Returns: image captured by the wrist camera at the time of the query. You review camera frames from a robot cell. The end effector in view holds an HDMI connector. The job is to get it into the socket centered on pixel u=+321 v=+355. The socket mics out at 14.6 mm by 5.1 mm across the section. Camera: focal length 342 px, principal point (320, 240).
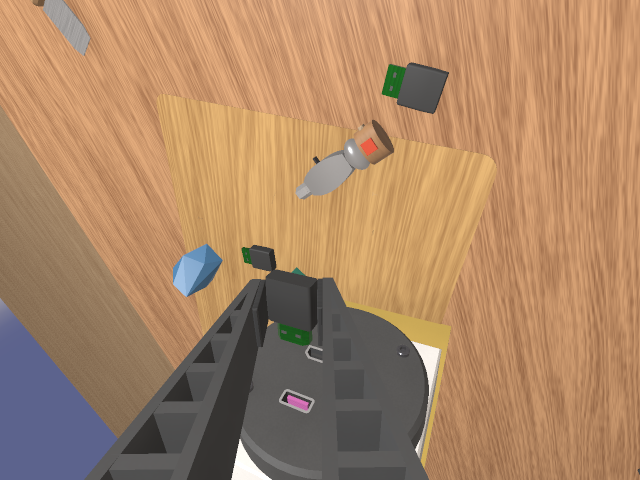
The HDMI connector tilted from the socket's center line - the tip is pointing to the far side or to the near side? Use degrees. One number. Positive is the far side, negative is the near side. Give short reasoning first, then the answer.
Tip at (294, 339)
20 mm back along its center line: (292, 296)
If it were straight, that would be at (288, 300)
The difference has a component of 4.0 px to the far side
At about 1.75 px/mm, that's 4.0 / 1.75 = 2.3 mm
Its rear end leans asin(2.3 / 20) = 7° that way, so its tip points to the near side
Final answer: -7
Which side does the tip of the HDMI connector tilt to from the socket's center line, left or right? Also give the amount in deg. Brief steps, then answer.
Tip at (294, 339)
20 mm back along its center line: (292, 296)
If it were straight, that would be at (288, 300)
The difference has a component of 4.3 px right
At about 2.71 px/mm, that's 4.3 / 2.71 = 1.6 mm
Its rear end leans asin(1.6 / 20) = 5° that way, so its tip points left
Final answer: left, 5 deg
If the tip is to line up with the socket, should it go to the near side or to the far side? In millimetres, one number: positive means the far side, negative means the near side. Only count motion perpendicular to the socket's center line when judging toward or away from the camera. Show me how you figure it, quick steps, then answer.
Tip at (294, 339), socket at (321, 355)
Gap along the axis ≈ 26.0 mm
Pushed straight in, it lands at (300, 381)
Its miss has a component of 22.4 px to the near side
Scale that way ≈ 1.83 px/mm
Offset = 22.4 / 1.83 = 12.2 mm
Final answer: +12.2
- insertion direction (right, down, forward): [0.07, 0.86, 0.51]
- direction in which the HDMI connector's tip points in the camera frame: [0.01, 0.92, 0.40]
